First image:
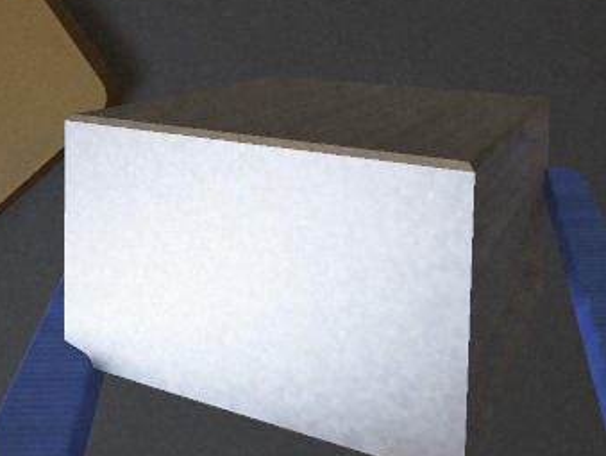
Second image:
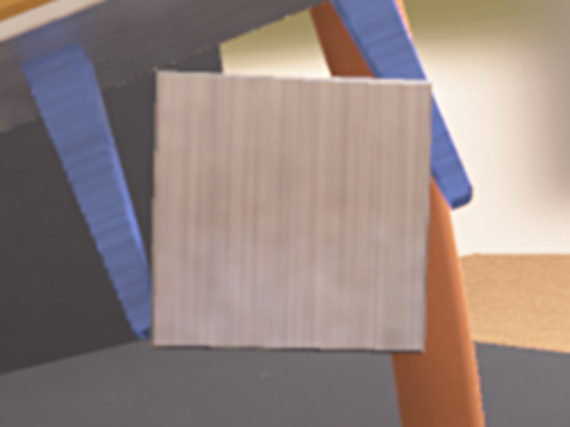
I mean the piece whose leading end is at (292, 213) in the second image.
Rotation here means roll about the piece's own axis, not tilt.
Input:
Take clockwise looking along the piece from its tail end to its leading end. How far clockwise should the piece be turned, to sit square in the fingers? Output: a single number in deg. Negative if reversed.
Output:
24.2

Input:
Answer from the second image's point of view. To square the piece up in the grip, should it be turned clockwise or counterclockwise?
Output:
Counterclockwise

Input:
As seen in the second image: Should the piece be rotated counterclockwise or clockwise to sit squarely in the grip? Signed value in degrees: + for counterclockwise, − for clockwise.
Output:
24.2
